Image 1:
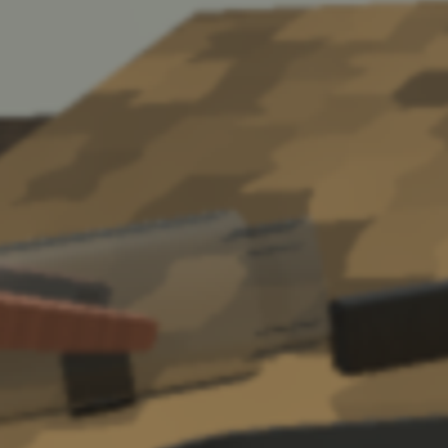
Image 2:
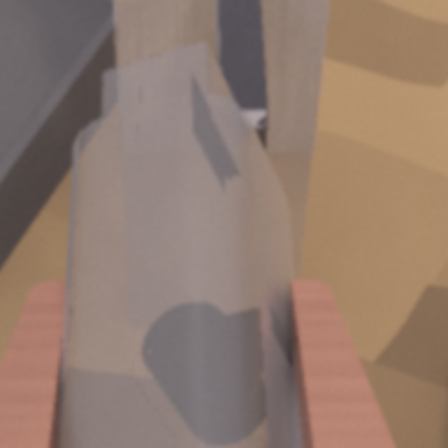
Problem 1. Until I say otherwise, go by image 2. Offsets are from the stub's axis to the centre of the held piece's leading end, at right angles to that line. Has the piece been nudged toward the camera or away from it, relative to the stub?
Toward it
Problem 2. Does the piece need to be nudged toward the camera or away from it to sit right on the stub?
Away from it
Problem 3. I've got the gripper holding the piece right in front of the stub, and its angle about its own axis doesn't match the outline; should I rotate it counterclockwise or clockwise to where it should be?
Rotate it 21° clockwise.
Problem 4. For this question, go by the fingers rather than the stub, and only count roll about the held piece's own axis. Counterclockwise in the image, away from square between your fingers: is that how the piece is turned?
Yes
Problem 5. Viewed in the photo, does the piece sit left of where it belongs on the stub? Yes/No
Yes
